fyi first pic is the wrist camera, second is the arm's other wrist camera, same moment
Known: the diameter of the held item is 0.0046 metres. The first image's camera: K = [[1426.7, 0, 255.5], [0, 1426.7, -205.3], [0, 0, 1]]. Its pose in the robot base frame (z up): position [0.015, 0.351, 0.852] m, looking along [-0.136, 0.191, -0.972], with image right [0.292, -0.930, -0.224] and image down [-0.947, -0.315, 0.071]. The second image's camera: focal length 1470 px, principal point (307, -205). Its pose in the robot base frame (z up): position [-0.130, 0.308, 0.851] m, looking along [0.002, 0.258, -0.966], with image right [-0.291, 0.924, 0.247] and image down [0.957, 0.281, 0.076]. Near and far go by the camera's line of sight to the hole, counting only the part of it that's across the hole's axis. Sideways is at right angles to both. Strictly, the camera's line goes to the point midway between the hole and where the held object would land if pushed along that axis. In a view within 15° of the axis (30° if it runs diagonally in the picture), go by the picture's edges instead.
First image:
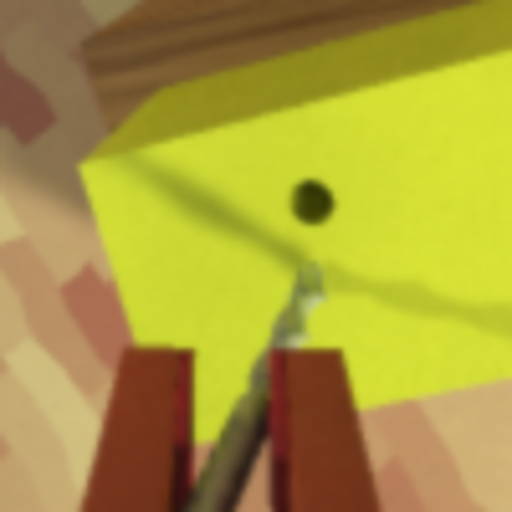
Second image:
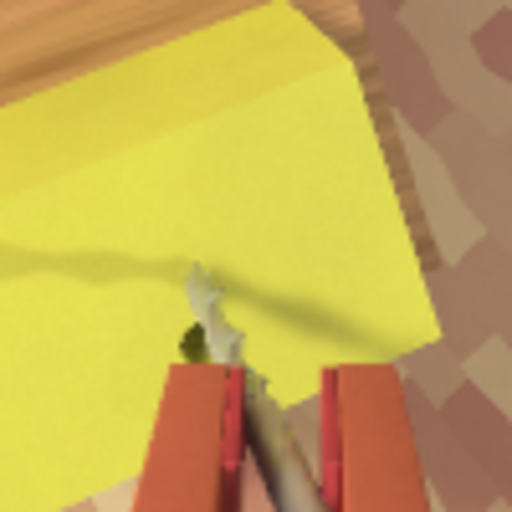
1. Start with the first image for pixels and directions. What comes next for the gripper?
Shift the held item 4.7 mm left and 8.1 mm closer to the camera. Then guide it straight in.
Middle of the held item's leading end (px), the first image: (315, 278)
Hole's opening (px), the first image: (311, 203)
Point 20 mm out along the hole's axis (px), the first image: (279, 262)
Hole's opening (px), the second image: (204, 344)
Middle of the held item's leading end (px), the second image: (198, 278)
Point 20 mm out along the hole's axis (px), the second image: (235, 421)
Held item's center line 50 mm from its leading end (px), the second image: (293, 492)
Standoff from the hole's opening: 1.6 mm
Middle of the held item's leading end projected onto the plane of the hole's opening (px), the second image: (196, 273)
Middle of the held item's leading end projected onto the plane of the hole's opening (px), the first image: (317, 273)
